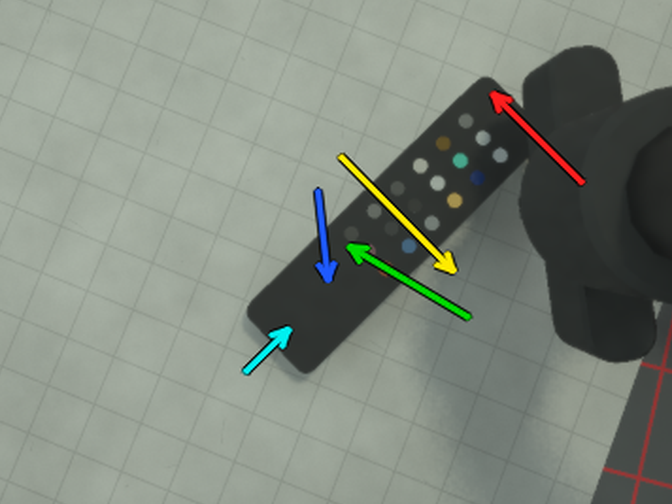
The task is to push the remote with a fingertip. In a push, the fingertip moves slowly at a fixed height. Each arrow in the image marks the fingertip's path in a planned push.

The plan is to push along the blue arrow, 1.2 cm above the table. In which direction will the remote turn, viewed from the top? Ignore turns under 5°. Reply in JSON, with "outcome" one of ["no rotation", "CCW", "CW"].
{"outcome": "CCW"}
